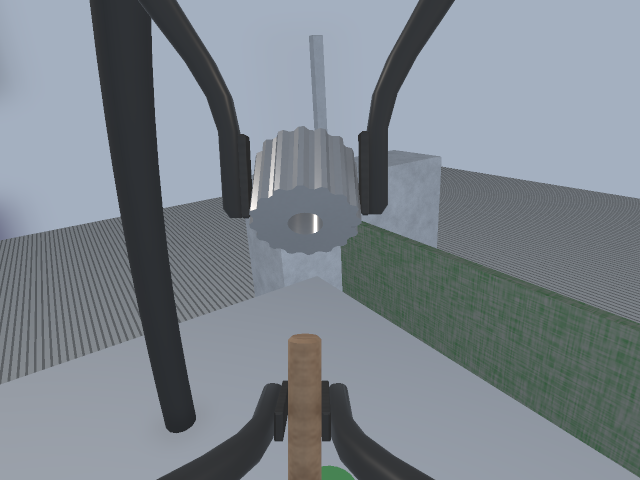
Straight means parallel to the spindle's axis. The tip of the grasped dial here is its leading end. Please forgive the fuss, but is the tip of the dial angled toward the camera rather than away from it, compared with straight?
Yes

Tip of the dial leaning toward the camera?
Yes

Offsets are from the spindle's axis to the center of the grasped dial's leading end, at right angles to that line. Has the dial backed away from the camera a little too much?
No

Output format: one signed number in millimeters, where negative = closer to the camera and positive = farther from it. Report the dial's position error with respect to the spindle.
-2

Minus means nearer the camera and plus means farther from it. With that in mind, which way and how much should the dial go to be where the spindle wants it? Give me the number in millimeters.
+2 mm
